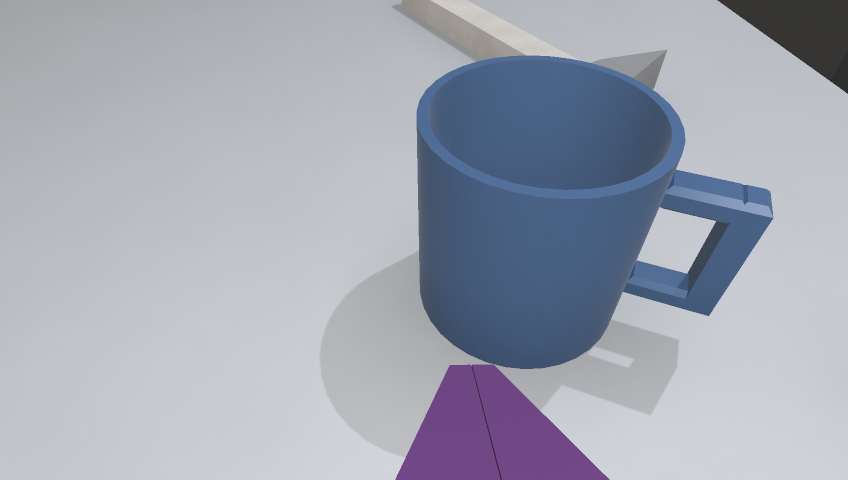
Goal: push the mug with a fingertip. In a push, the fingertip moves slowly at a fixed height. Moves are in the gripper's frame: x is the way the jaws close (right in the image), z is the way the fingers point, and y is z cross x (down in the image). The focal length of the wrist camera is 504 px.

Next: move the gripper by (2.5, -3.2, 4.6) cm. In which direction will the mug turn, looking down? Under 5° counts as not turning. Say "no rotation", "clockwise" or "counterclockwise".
no rotation
